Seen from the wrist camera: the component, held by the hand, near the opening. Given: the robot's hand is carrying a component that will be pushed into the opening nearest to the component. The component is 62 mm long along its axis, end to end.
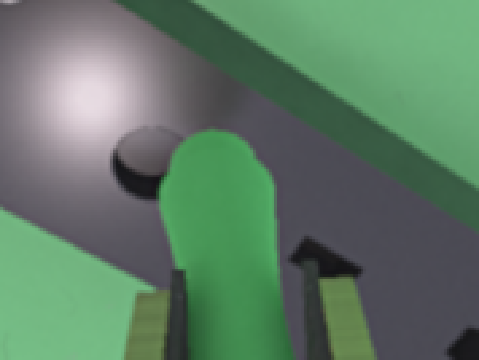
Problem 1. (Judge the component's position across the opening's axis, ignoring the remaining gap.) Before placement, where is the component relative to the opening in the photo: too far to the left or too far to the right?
It's too far to the right.
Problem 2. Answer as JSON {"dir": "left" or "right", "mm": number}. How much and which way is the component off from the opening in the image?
{"dir": "right", "mm": 8.2}
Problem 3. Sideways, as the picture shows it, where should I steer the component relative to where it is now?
Further left
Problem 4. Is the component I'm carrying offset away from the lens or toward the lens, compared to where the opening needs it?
It's offset toward the lens.
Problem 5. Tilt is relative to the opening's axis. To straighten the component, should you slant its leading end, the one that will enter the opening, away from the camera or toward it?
away
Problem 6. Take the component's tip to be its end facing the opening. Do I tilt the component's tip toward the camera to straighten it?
No.
